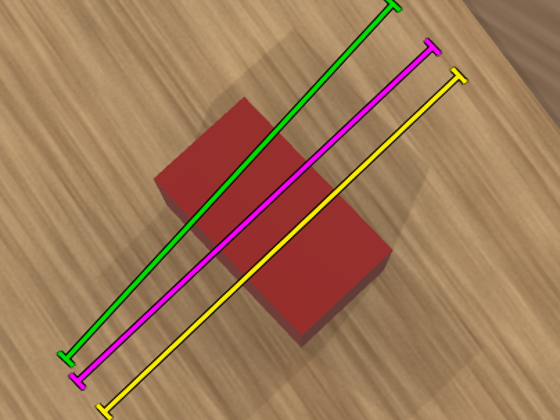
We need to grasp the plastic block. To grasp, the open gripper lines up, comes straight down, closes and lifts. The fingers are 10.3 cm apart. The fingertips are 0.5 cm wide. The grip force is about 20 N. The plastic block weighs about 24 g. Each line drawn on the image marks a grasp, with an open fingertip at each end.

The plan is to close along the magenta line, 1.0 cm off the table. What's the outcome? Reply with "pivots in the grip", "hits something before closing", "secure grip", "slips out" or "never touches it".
secure grip
